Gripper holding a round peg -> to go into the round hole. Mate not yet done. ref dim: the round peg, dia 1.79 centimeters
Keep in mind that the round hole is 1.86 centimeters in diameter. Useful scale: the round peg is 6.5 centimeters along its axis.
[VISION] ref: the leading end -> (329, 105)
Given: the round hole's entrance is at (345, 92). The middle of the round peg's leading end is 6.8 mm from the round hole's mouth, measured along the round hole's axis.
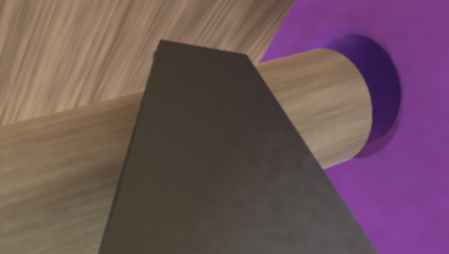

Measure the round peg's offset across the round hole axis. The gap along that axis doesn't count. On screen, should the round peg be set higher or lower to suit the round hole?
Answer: higher
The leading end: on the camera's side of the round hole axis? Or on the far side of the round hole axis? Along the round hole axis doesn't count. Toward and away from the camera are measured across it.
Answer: camera's side
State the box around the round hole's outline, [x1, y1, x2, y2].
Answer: [305, 36, 391, 146]
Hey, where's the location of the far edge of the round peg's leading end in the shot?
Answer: (295, 115)
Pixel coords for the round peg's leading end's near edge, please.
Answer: (368, 94)
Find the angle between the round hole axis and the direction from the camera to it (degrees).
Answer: 44°
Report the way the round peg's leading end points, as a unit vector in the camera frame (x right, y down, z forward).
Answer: [0.84, -0.29, 0.45]
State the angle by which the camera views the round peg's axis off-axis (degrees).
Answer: 46°
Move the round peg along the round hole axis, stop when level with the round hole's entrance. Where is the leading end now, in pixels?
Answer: (359, 96)
